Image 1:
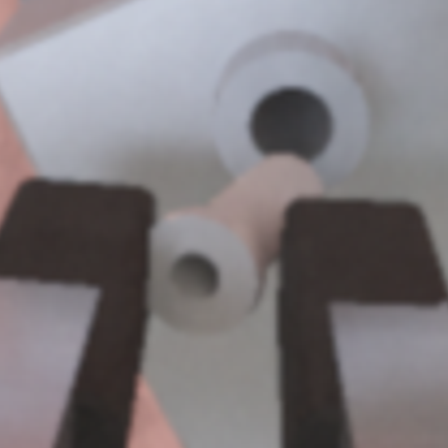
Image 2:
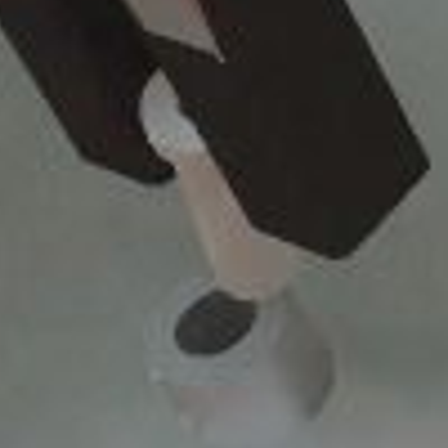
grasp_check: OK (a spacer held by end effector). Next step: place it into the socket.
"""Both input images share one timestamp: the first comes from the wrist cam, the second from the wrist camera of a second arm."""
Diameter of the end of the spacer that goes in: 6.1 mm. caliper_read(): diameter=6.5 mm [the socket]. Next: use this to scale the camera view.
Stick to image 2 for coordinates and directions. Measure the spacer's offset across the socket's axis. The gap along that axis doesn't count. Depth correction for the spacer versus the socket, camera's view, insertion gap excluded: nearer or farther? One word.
nearer
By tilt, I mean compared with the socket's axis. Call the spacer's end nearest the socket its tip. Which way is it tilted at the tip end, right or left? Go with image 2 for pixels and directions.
left
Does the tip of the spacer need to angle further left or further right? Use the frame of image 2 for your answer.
Further right
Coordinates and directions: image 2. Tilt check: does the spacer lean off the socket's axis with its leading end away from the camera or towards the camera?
away
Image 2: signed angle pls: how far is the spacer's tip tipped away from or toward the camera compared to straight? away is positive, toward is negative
+16°
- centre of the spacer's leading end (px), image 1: (284, 193)
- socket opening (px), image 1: (291, 126)
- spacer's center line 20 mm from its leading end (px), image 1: (197, 274)
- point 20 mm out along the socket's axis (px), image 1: (299, 208)
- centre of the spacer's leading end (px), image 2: (256, 264)
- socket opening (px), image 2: (215, 322)
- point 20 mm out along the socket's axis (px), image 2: (97, 134)
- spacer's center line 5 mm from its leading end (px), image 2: (243, 226)
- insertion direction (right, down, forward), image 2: [0.48, 0.68, 0.55]
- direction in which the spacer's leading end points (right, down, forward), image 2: [0.30, 0.57, 0.76]
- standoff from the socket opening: 1 mm
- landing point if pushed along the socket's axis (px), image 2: (262, 274)
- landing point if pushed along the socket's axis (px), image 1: (283, 188)
